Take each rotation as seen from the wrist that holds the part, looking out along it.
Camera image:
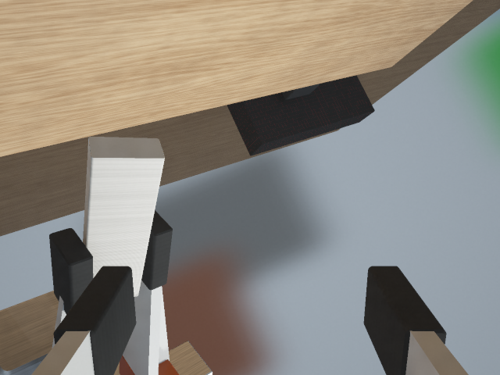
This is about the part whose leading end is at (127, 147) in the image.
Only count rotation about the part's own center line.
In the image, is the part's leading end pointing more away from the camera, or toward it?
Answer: Toward
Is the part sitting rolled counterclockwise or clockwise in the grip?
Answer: Counterclockwise
